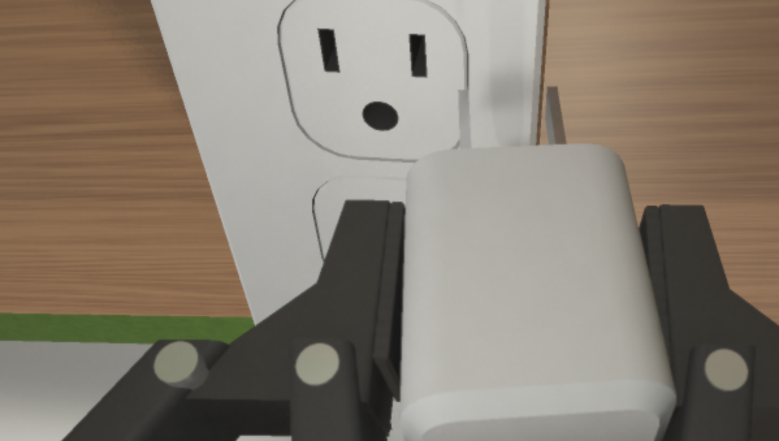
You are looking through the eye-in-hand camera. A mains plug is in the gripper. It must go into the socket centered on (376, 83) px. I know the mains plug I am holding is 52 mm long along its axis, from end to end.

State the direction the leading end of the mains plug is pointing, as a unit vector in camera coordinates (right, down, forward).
[-0.08, -0.77, 0.64]

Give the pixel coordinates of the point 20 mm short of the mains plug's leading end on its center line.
[517, 231]

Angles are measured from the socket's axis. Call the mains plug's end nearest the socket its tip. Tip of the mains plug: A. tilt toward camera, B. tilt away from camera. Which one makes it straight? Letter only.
B

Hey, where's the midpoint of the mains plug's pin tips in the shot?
[507, 128]

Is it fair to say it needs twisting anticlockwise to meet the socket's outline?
No

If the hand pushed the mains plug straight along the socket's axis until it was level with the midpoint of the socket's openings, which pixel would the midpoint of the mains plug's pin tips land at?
[508, 123]

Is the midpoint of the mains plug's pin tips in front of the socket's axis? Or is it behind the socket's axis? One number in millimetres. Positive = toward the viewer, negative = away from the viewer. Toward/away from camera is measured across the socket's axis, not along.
-2.1

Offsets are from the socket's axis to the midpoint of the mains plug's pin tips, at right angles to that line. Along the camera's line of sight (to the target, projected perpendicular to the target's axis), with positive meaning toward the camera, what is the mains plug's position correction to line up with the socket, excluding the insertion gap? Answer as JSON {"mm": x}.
{"mm": 2.1}

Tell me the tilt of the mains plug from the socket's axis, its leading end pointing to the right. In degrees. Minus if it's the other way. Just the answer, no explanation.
-8

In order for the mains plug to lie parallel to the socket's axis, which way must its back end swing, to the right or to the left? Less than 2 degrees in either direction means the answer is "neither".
left

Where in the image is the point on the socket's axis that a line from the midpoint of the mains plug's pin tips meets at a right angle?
[375, 88]
